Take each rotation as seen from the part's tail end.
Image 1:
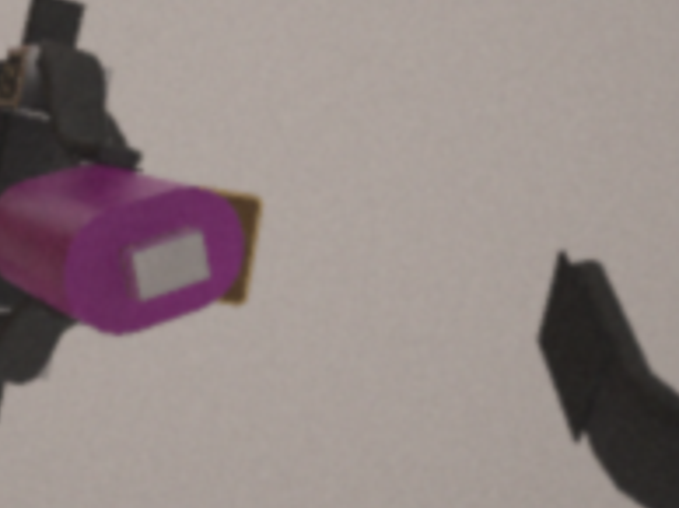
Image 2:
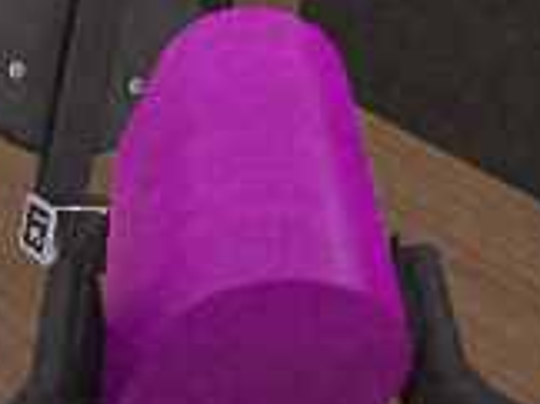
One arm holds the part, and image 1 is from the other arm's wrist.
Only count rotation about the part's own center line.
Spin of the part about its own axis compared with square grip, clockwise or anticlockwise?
Clockwise
